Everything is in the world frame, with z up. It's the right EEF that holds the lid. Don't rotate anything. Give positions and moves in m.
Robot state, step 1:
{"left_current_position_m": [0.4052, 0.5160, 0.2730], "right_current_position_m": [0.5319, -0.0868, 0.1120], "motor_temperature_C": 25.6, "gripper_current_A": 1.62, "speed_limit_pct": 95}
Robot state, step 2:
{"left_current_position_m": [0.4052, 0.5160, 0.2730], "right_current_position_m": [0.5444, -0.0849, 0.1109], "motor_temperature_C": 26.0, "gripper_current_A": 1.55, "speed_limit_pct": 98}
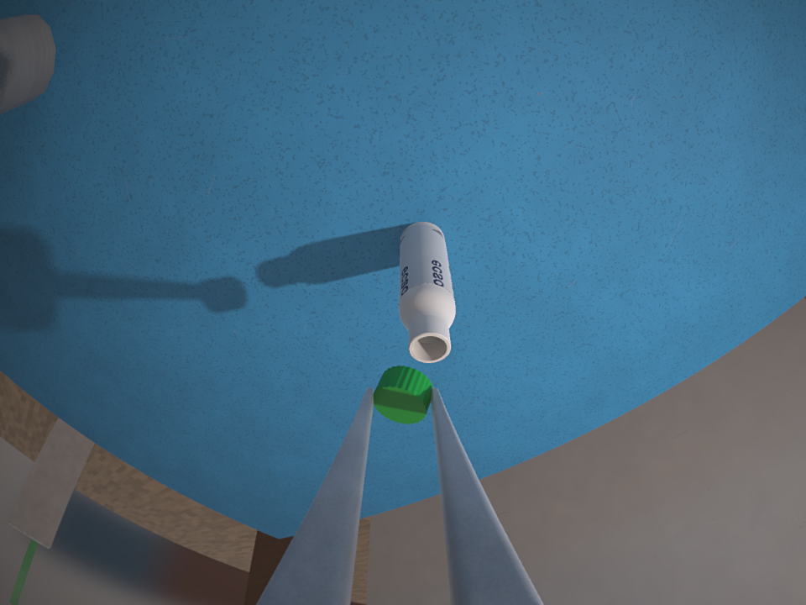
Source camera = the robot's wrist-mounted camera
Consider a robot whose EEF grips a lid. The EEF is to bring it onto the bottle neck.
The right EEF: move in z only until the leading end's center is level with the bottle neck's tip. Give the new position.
[0.5444, -0.0849, 0.0978]

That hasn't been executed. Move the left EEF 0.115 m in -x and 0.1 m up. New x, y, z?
[0.2902, 0.5160, 0.3730]

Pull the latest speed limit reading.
98%
